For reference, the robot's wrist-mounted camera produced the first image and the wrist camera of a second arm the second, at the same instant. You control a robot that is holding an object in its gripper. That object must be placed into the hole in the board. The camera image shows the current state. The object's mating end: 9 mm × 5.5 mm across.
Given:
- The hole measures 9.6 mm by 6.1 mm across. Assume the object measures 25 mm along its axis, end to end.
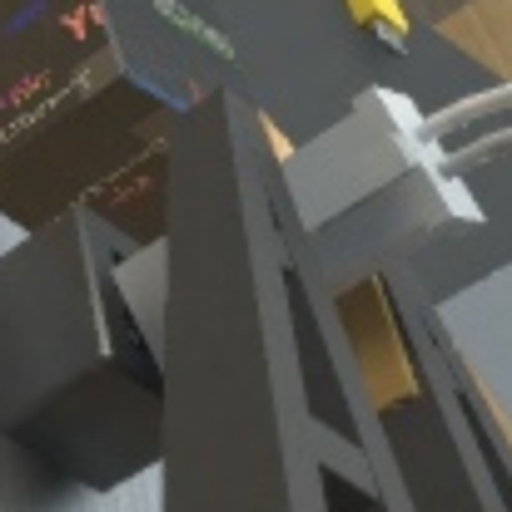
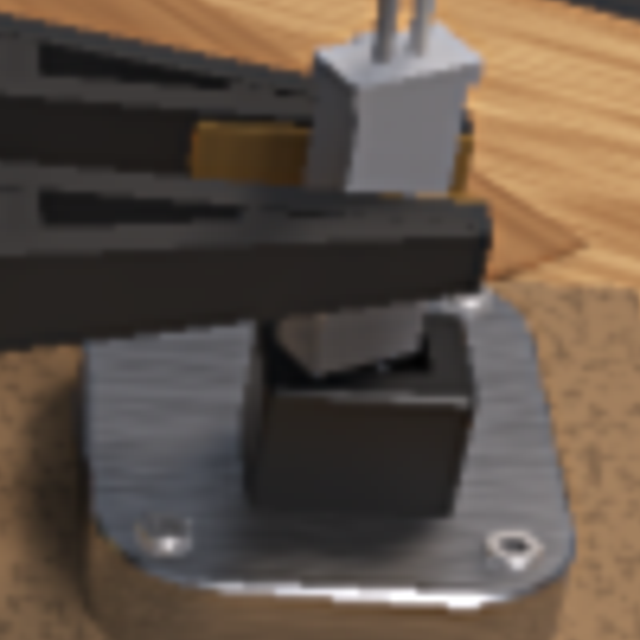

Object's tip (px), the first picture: (152, 327)
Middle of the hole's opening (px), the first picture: (146, 311)
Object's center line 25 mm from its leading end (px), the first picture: (429, 154)
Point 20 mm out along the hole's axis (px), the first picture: (361, 175)
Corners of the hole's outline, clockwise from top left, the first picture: (110, 246), (161, 281), (184, 379), (130, 343)
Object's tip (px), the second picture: (346, 348)
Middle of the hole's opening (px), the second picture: (366, 350)
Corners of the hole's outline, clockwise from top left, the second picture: (300, 325), (426, 331), (433, 375), (305, 369)
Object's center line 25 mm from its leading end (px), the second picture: (398, 56)
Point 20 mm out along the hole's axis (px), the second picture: (409, 119)
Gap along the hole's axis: 0.2 mm
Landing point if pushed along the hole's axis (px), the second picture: (345, 350)
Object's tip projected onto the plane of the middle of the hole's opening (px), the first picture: (151, 328)
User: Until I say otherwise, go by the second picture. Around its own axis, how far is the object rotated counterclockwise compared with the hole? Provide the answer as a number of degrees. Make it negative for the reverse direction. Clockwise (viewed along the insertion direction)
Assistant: 27
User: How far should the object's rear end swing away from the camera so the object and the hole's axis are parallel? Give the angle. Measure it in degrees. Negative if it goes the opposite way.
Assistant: 0
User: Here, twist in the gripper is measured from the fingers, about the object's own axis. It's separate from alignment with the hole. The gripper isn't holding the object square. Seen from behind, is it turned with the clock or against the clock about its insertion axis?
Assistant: It's turned against the clock.
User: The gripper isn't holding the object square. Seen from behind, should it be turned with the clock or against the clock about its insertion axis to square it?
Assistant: It should be turned with the clock.
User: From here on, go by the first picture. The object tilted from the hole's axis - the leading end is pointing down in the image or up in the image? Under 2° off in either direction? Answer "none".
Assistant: none
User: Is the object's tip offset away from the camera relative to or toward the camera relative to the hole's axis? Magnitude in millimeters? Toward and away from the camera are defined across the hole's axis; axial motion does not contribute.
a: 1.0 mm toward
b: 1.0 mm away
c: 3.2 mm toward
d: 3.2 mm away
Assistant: a
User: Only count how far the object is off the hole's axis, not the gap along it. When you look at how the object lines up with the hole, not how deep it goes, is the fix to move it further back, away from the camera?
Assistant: Yes
